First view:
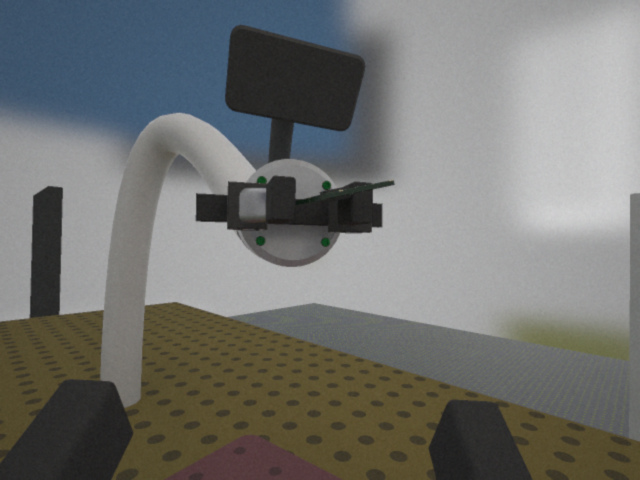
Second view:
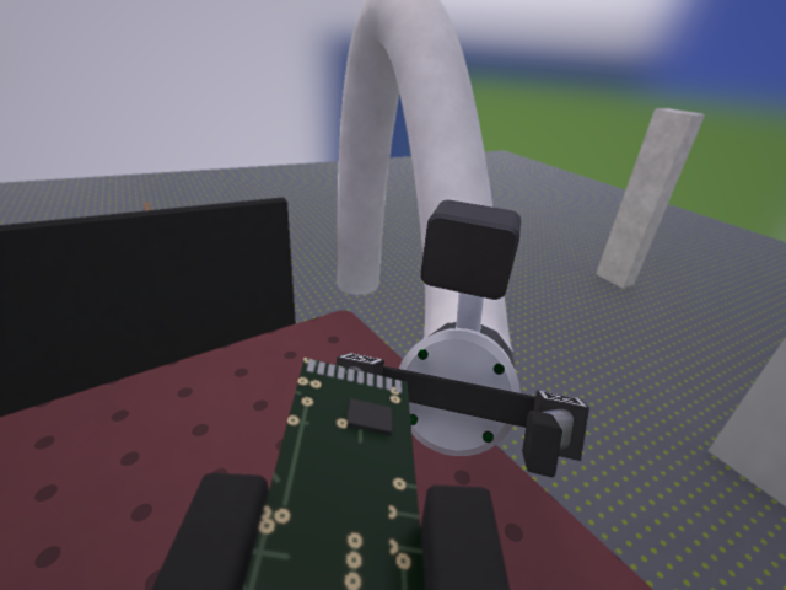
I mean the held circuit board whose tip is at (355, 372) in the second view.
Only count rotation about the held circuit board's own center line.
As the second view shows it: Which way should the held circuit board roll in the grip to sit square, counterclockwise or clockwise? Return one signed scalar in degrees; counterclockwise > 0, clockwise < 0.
14

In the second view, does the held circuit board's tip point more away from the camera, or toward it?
away
